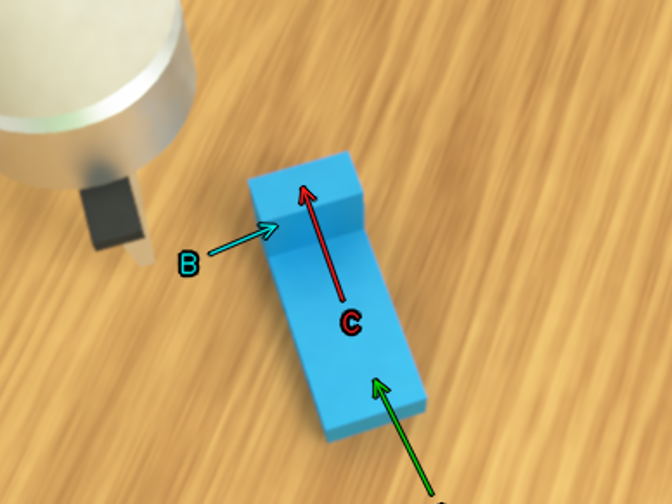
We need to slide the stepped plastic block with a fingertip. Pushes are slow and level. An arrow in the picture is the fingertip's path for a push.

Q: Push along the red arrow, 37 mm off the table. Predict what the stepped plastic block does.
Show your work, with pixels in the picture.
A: The push goes from (342, 300) to (303, 188).
In the picture, it goes mostly up.
The center of mass is at (330, 284). Projected to the push's height, it's at (328, 260).
The push's line passes through the center of mass.
Pushing up, through the center of mass, slides it with almost no turn.
Answer: It slides along with almost no turn.
